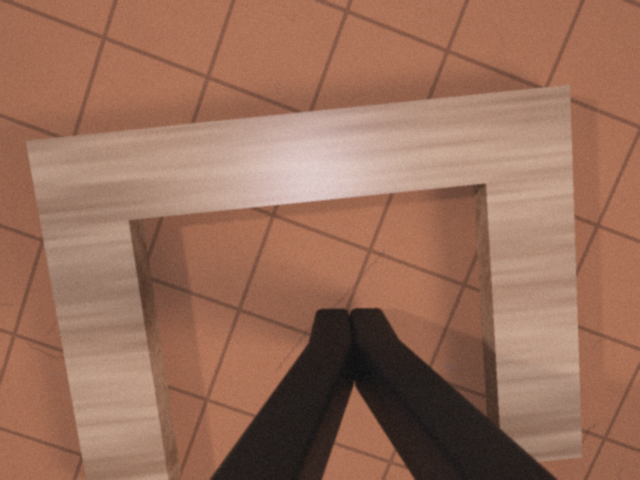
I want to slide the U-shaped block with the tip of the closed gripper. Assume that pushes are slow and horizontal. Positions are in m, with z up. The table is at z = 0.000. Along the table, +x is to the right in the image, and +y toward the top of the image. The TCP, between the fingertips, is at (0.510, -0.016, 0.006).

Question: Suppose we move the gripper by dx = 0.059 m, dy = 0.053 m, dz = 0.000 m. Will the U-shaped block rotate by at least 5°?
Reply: Yes.

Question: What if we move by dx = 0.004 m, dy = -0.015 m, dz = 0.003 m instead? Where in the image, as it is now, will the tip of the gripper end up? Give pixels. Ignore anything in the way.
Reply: (364, 389)

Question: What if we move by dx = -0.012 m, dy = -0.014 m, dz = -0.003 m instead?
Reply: (307, 377)
